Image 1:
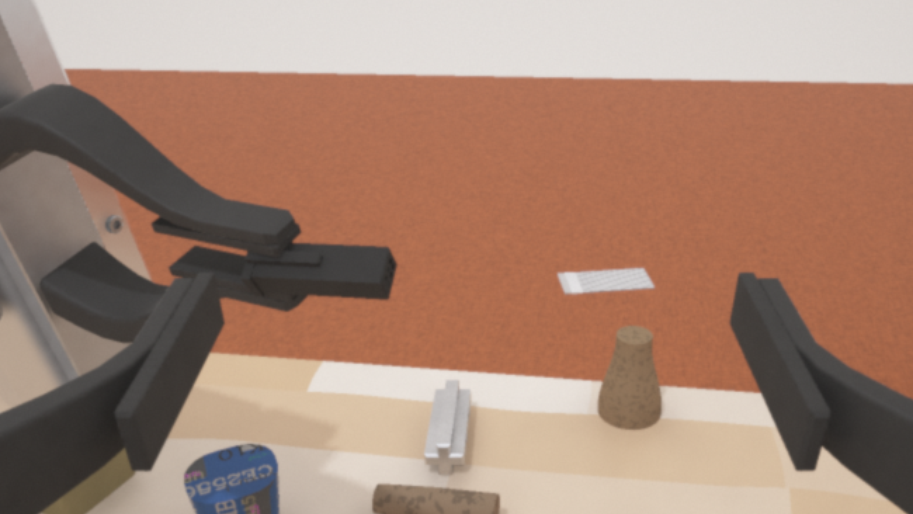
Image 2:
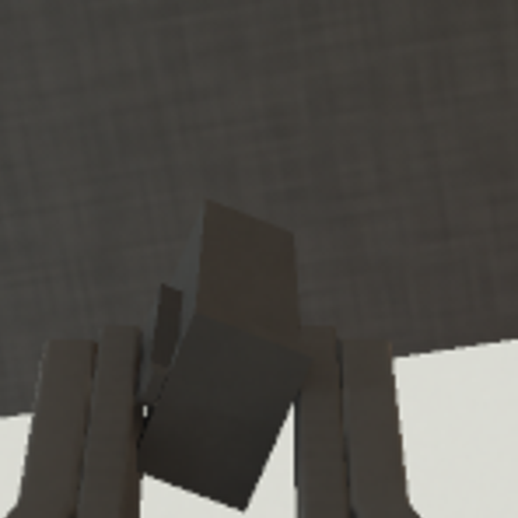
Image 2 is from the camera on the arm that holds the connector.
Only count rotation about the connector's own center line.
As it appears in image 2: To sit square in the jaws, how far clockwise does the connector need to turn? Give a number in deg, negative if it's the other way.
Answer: -22
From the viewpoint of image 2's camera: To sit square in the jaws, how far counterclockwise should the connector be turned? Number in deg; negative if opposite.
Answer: +22
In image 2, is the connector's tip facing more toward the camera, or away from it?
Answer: Away
